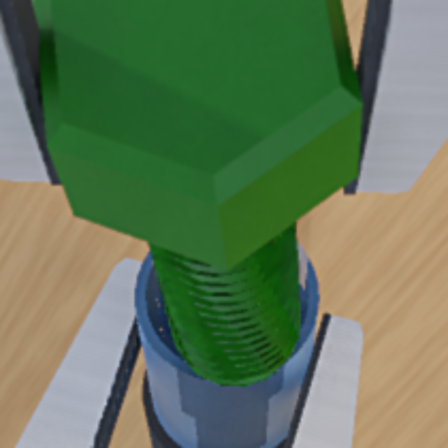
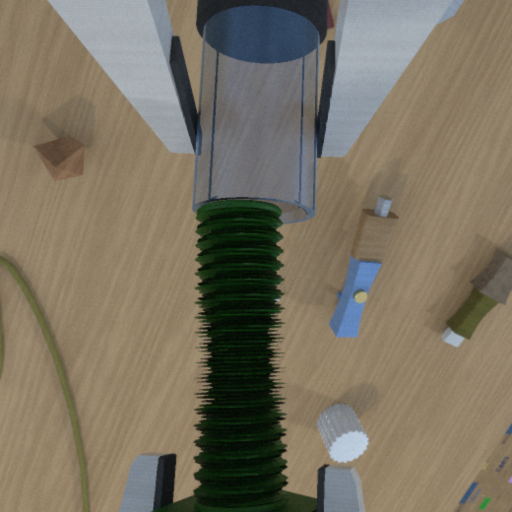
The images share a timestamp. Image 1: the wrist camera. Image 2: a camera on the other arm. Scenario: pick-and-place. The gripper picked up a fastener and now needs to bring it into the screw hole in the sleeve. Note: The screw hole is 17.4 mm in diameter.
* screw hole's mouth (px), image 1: (227, 294)
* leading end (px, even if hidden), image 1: (236, 328)
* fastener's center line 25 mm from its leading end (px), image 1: (224, 242)
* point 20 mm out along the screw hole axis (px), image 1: (226, 225)
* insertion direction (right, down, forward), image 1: [-0.06, 0.36, 0.93]
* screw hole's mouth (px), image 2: (254, 212)
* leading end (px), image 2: (239, 209)
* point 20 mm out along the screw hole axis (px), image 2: (249, 320)
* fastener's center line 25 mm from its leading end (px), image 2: (240, 350)
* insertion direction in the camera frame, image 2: [0.03, -0.98, 0.21]
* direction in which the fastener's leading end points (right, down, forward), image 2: [-0.03, -0.98, 0.22]
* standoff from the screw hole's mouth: 0.5 mm
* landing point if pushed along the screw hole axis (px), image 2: (239, 206)
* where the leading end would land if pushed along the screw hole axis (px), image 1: (236, 329)

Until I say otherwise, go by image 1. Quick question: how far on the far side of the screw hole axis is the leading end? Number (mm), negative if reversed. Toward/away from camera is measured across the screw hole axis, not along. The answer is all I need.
-4.7

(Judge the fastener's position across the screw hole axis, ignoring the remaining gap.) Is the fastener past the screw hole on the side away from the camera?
No

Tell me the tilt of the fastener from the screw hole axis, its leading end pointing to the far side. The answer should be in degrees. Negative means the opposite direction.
-0.2
